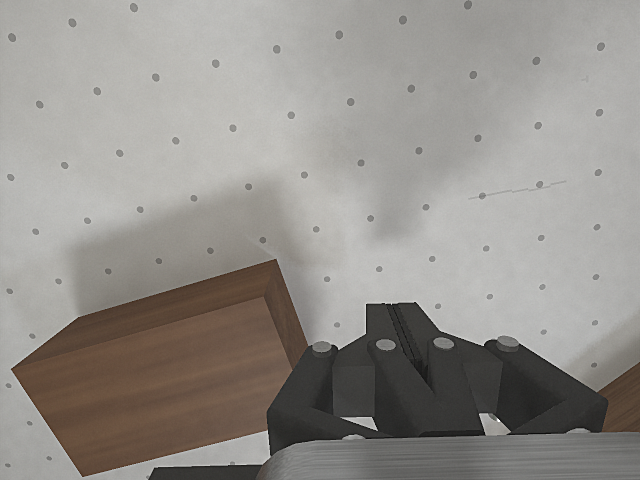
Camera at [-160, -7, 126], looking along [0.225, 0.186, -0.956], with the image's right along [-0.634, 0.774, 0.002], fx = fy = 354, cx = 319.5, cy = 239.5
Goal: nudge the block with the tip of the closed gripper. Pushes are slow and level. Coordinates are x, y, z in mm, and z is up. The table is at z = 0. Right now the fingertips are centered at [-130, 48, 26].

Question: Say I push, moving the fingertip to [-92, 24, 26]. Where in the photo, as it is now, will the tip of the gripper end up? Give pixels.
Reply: [260, 361]

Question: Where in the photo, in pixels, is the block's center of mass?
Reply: [183, 363]

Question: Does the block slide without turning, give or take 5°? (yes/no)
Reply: yes
